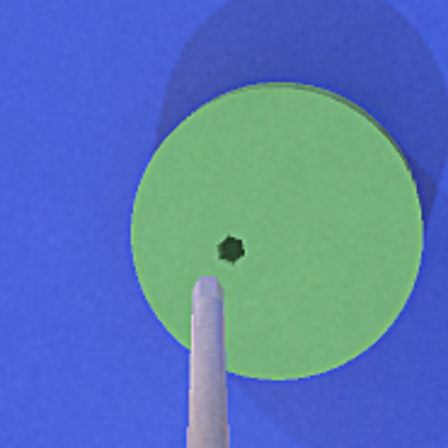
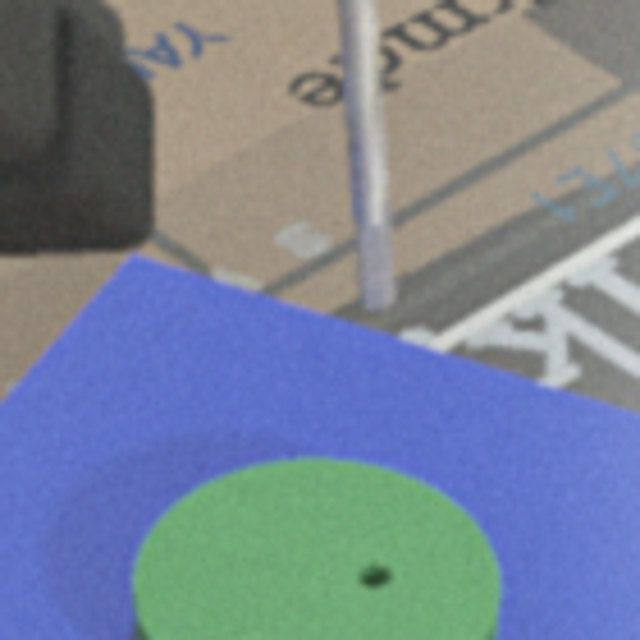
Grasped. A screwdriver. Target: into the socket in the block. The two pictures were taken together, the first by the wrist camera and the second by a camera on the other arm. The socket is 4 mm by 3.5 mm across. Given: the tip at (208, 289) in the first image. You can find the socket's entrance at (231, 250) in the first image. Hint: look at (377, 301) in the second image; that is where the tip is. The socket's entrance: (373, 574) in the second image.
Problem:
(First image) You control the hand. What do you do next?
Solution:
Tilt the screwdriver's rear end 5° left and 4° toward the top of the picture, pivoting on its tip. Twist it 19° clockwise, as seen from its rear end. Shift the screwdriver 2.0 mm toward the bottom of the picture. Then slide it straight in.
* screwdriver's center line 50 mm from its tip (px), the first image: (208, 427)
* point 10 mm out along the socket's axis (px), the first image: (225, 262)
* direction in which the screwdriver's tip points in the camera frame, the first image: [0.00, -0.38, 0.92]
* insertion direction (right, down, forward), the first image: [0.10, -0.32, 0.94]
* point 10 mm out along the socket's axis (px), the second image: (376, 507)
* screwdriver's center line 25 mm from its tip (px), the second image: (362, 78)
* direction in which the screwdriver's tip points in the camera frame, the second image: [0.10, 0.72, 0.69]
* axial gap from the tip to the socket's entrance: 39.4 mm
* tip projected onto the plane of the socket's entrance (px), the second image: (367, 586)
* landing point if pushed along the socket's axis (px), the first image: (234, 236)
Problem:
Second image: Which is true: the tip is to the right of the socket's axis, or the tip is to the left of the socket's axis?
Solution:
left
